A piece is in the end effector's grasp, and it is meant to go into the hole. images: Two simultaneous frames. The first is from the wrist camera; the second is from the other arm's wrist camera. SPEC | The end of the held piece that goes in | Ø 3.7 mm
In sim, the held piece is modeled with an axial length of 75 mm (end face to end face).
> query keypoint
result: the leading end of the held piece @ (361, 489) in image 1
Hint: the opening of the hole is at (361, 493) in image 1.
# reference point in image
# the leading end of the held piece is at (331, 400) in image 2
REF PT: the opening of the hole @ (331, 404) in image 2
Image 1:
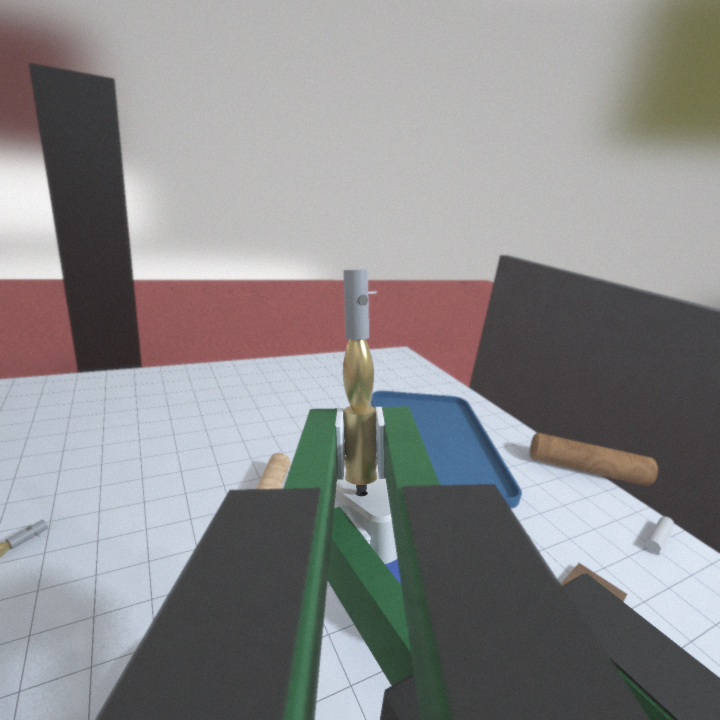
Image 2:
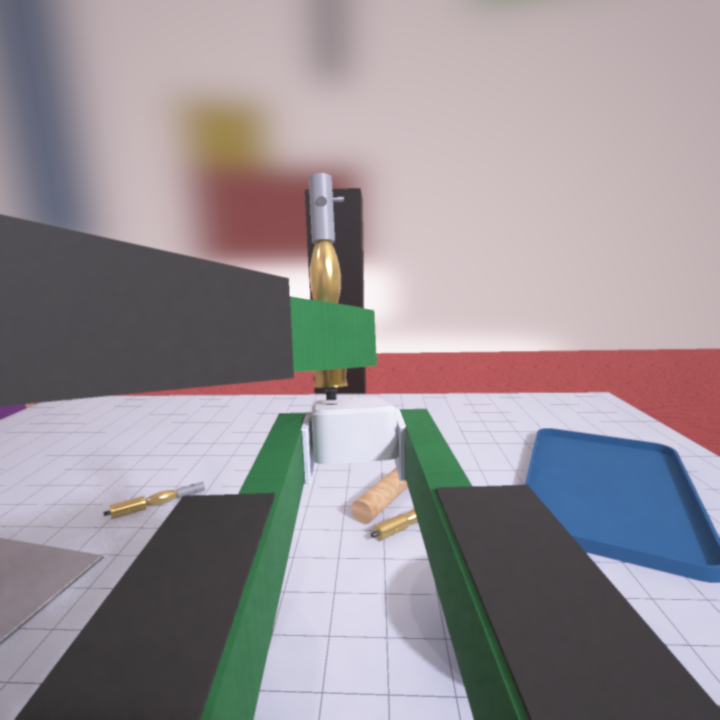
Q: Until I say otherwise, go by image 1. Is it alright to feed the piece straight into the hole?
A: Yes. It's lined up and straight, so slide it straight in.

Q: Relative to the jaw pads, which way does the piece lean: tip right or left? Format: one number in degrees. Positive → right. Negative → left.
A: 0
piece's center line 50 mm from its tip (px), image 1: (357, 348)
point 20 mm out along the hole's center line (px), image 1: (360, 439)
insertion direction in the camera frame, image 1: [0.03, 0.98, 0.21]
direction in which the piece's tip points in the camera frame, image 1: [0.03, 0.98, 0.22]
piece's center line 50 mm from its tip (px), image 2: (323, 251)
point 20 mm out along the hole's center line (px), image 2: (328, 345)
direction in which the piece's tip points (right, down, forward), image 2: [0.05, 1.00, 0.02]
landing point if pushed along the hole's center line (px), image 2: (331, 404)
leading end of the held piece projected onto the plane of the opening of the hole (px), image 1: (361, 493)
